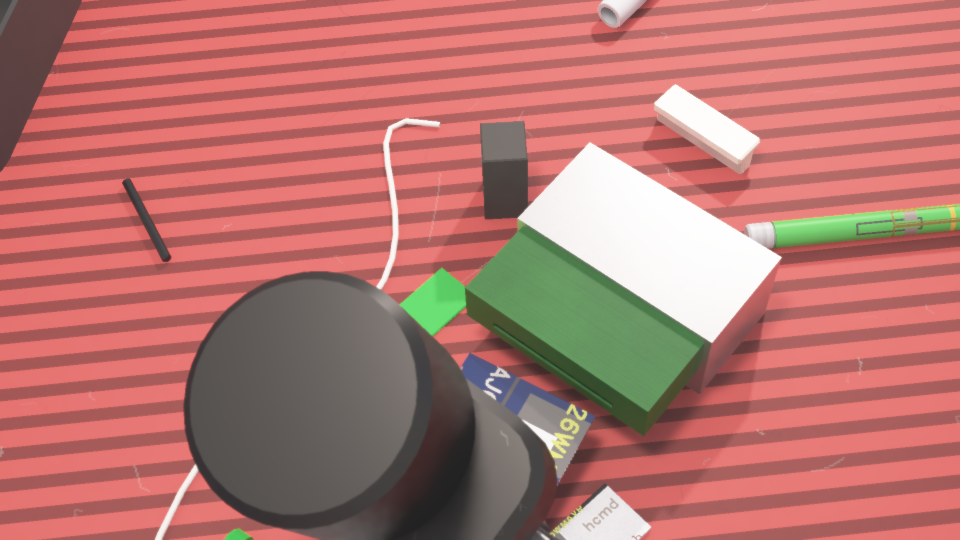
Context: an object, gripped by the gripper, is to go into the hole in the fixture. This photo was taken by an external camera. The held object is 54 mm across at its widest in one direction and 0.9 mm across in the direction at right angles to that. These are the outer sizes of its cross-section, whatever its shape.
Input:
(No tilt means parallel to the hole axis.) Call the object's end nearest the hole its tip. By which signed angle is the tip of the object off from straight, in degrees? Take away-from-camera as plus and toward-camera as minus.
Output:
-4°
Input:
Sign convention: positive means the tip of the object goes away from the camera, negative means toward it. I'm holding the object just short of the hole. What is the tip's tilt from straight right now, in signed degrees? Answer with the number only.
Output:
-4
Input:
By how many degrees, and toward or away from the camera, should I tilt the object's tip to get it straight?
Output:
4 degrees, away from the camera.
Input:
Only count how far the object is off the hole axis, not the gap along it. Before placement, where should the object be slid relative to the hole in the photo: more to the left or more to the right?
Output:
It should be slid more to the right.
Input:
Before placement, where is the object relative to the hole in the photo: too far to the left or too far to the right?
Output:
It's too far to the left.
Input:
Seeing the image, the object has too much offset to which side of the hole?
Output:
The left
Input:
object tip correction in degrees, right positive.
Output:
10
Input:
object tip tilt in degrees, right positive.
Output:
-10
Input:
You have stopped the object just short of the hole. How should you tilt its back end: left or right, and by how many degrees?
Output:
Left, 10°
